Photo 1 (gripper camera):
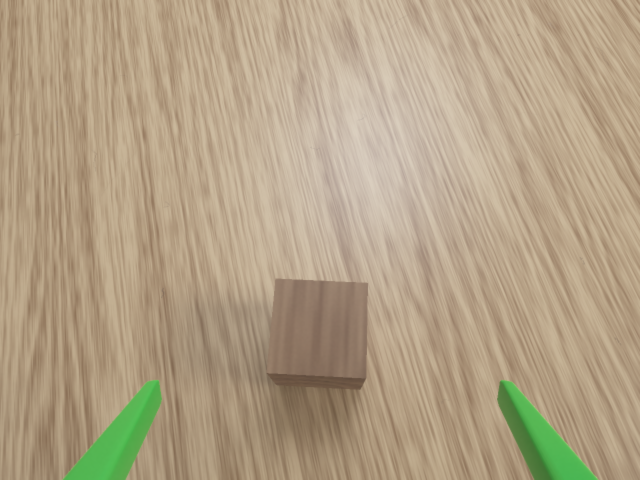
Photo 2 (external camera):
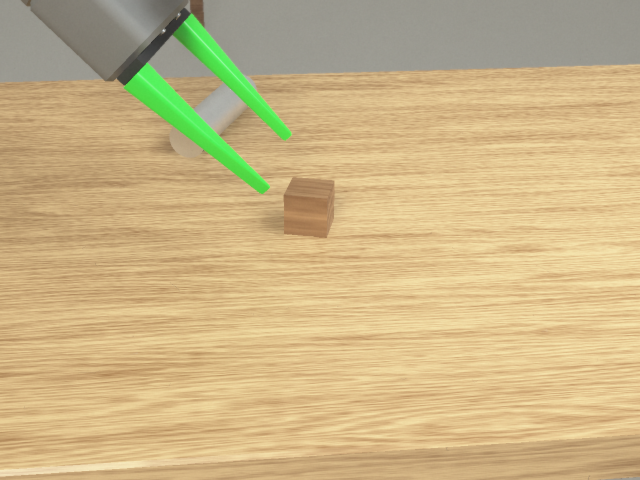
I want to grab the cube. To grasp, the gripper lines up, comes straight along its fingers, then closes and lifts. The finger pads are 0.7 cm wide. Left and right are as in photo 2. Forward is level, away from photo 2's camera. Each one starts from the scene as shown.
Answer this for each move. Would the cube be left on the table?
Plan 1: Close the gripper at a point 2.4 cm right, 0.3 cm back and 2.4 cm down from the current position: No.
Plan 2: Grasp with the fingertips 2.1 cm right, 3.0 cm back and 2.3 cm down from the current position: Yes.
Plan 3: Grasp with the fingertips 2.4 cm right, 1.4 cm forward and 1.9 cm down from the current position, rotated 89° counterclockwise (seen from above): No.
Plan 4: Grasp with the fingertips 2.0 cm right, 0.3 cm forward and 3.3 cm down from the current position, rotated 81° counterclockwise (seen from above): No.
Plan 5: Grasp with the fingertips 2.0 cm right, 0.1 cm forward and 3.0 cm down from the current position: No.
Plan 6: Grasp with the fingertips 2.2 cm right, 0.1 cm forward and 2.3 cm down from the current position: No.
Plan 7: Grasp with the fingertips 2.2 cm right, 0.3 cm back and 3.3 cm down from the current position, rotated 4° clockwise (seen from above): No.
